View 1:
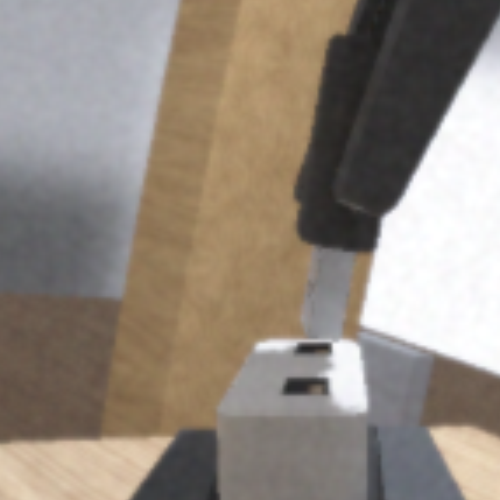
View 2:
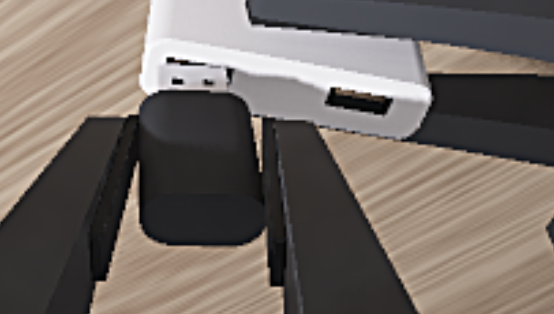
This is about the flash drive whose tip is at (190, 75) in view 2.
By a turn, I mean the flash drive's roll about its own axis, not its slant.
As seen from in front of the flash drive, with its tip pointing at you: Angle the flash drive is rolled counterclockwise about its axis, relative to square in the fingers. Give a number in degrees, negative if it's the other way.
5.2
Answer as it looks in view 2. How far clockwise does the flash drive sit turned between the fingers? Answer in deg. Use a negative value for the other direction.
5.2
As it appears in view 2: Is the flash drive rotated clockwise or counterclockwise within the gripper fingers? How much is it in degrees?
clockwise, 5.2 degrees
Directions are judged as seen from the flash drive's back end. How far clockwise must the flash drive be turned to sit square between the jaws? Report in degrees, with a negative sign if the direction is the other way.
-5.2
